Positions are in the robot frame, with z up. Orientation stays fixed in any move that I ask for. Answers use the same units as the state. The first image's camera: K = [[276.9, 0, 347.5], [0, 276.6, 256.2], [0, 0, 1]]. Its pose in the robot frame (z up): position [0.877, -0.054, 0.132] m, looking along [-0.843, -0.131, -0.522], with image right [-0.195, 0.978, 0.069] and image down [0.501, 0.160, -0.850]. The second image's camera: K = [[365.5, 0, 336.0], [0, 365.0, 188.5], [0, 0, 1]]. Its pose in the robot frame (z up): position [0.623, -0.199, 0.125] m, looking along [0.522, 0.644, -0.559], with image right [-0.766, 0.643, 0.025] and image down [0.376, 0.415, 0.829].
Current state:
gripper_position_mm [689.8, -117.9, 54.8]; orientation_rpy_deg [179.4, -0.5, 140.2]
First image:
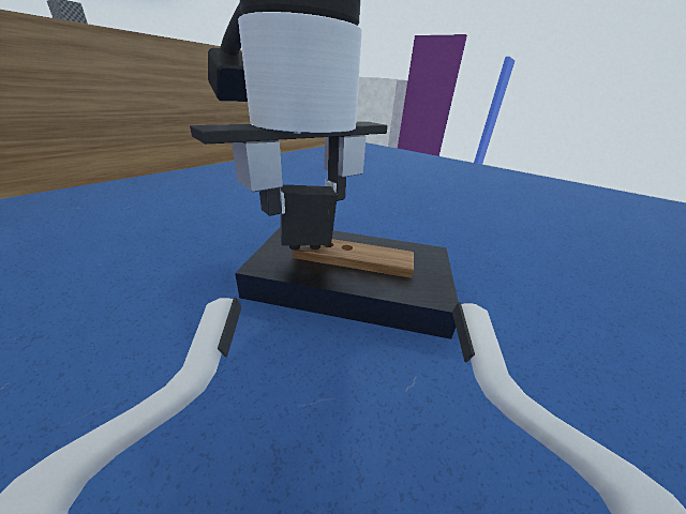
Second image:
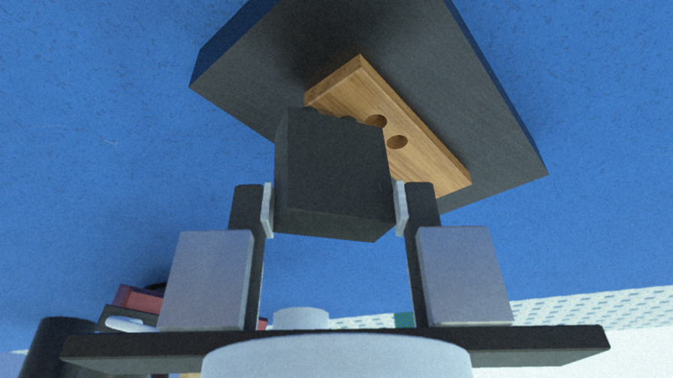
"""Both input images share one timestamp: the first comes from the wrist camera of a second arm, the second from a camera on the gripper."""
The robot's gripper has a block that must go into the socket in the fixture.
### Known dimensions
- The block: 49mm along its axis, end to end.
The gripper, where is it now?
[689.8, -117.9, 54.8]
